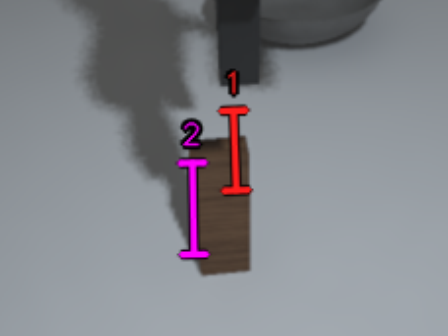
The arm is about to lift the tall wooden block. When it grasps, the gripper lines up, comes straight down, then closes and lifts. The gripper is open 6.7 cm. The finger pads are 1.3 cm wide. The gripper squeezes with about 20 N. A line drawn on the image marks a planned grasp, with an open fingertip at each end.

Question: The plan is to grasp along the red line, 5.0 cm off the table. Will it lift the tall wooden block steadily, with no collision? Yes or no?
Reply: No
